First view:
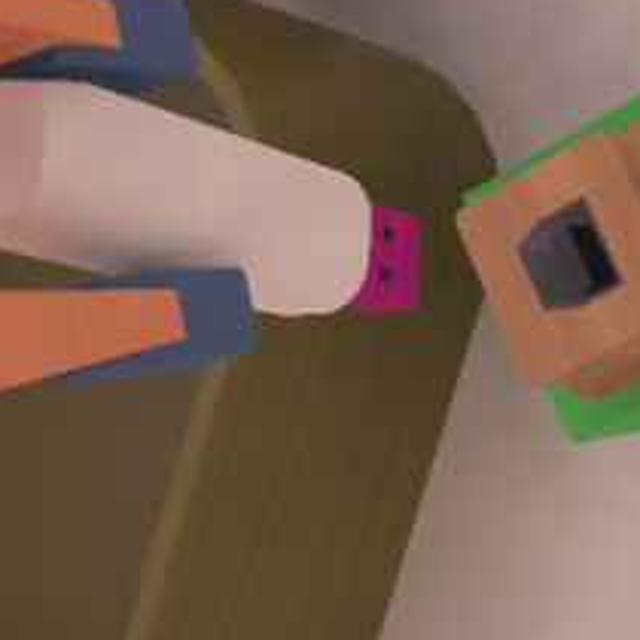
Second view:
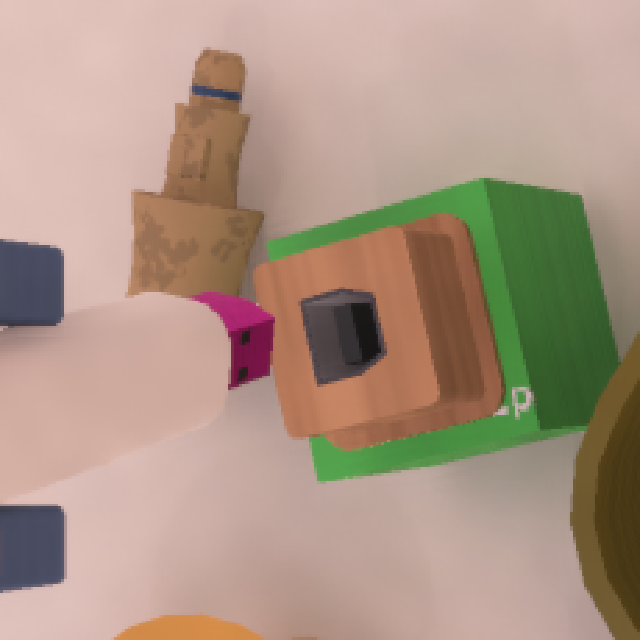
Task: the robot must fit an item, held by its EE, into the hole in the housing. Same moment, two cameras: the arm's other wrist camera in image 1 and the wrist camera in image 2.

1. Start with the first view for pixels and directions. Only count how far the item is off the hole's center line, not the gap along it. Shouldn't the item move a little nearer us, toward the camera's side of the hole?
Yes
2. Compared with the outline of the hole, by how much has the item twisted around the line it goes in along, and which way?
Clockwise, 25°.
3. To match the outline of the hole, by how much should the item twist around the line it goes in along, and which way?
Anticlockwise, 25°.
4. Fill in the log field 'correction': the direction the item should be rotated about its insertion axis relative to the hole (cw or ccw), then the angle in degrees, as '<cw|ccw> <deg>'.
ccw 25
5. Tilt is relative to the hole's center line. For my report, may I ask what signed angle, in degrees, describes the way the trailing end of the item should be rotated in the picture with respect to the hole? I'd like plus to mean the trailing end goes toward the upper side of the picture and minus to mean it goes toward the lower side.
-9°
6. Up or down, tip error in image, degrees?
Down 9°
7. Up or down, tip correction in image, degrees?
Up 9°
